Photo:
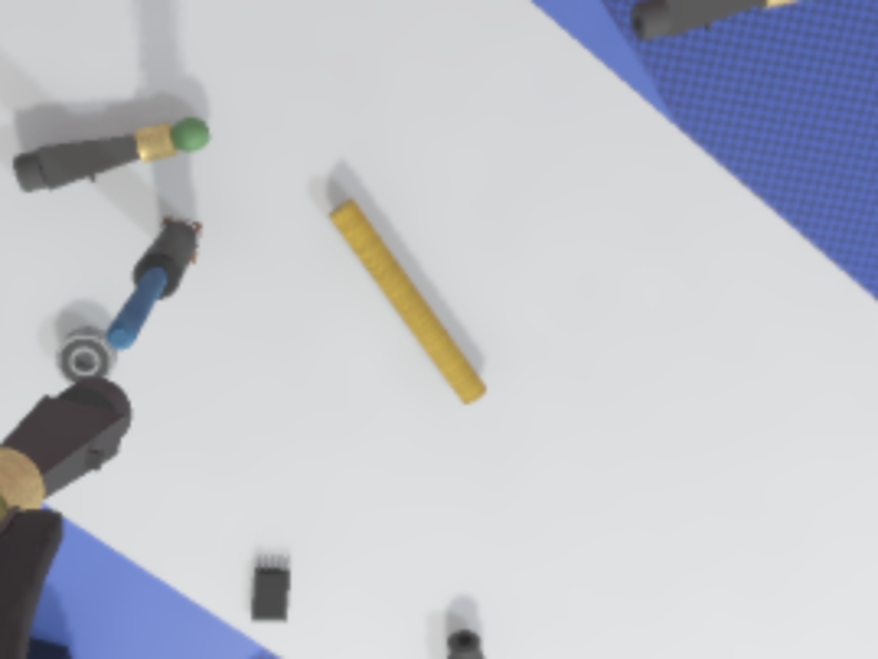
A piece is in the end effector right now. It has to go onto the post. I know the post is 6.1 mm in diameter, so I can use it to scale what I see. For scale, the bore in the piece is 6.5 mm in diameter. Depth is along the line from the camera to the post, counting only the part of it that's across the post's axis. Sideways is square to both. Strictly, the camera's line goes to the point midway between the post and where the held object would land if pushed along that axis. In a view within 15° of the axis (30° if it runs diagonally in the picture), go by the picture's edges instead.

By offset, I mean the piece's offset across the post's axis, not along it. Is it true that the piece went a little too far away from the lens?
Yes

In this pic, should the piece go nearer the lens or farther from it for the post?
Nearer
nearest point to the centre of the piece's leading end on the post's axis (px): (95, 377)

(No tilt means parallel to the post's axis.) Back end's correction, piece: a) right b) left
a

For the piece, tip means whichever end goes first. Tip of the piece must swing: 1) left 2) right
1
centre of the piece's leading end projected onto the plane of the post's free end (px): (120, 367)
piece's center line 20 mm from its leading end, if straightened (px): (72, 456)
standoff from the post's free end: 26.8 mm
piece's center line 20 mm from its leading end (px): (56, 445)
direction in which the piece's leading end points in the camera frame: [0.07, -0.07, 1.00]
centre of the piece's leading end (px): (96, 412)
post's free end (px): (119, 337)
